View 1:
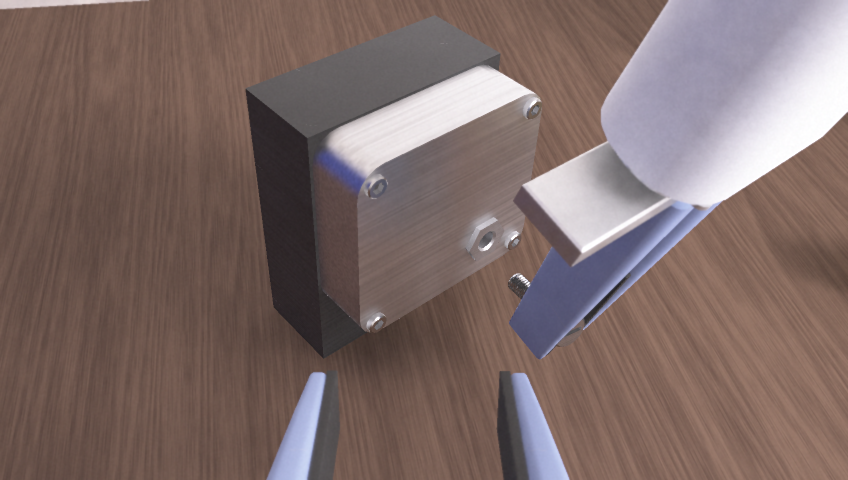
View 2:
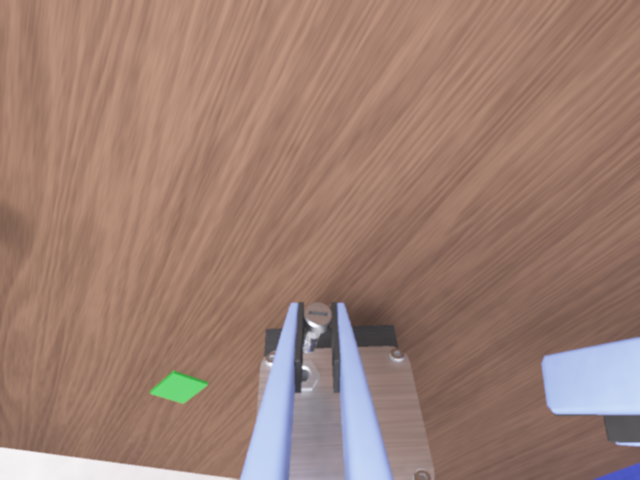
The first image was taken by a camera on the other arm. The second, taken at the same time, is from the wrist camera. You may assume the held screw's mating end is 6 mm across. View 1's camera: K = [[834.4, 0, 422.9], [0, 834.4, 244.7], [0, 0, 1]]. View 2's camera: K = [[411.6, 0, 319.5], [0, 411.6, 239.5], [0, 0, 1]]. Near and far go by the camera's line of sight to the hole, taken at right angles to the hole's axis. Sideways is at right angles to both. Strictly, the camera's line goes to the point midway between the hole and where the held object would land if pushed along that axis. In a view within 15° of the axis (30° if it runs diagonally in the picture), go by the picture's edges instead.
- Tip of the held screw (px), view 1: (515, 280)
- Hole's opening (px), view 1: (487, 241)
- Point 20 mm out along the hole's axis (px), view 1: (532, 275)
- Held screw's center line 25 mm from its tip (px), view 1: (566, 328)
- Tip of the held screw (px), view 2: (308, 347)
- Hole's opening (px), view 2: (302, 374)
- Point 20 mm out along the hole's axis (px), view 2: (301, 349)
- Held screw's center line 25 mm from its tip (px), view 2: (318, 316)
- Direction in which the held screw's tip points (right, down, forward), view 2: [-0.17, 0.67, 0.73]
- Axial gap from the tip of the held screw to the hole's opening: 15.7 mm
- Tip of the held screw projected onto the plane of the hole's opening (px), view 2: (308, 366)
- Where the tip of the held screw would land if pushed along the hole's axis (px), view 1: (480, 253)

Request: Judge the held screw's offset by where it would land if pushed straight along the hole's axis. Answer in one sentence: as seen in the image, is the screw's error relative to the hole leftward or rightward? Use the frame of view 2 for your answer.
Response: Its error is rightward.

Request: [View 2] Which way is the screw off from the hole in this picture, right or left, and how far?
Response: Right, 2.9 mm

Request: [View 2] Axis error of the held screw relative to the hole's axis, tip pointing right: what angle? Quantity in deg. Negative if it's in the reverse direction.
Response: -9

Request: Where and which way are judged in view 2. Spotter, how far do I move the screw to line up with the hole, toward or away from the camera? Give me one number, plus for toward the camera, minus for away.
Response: +3.7 mm

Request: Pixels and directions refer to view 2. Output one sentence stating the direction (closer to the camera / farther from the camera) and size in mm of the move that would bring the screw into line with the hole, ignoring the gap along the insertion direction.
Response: Move it 3.7 mm closer to the camera.

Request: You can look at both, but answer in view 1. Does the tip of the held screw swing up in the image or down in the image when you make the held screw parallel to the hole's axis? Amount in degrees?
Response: Down, 4°

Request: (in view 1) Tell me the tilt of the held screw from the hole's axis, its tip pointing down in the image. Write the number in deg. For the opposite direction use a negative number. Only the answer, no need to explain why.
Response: -4
